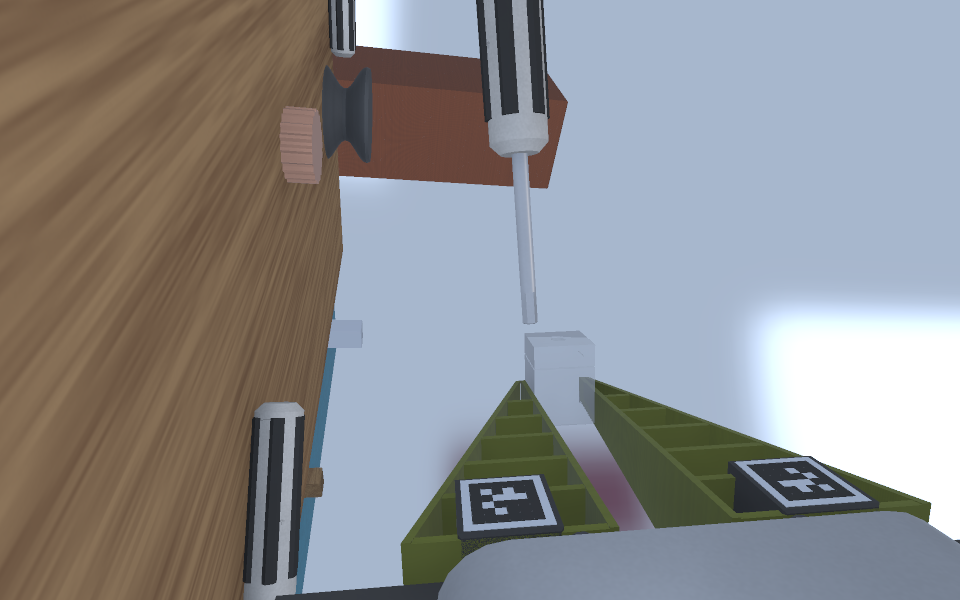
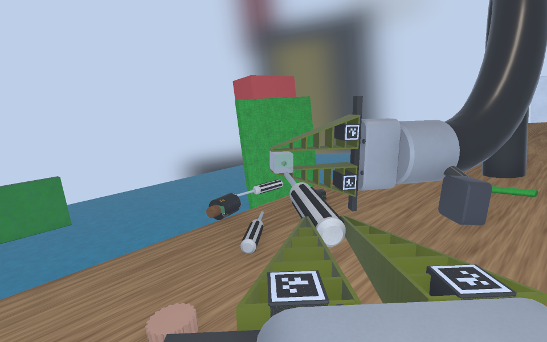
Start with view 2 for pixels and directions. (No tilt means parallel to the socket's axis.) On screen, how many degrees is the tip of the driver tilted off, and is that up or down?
2.4°, up
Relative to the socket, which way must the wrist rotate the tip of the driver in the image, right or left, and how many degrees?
Left, 2.9 degrees
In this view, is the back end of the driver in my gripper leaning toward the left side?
Yes
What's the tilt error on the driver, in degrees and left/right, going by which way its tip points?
2.9° right
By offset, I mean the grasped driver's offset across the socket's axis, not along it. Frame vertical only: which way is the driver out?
Toward the bottom
